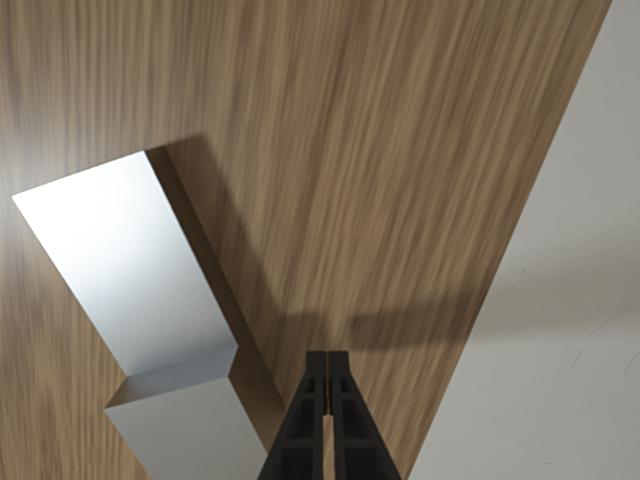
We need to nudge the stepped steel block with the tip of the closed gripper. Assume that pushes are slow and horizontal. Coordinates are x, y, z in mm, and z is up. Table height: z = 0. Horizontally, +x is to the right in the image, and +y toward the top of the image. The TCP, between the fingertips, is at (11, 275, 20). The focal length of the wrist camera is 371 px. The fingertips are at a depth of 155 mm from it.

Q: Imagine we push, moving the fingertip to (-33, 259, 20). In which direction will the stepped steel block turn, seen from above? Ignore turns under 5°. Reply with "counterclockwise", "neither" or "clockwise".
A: clockwise

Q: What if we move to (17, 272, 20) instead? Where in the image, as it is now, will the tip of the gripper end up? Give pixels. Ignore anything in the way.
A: (341, 376)

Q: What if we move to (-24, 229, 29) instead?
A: (249, 468)

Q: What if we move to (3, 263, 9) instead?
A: (311, 375)

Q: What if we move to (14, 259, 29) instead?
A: (336, 416)

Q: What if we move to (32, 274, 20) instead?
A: (379, 372)
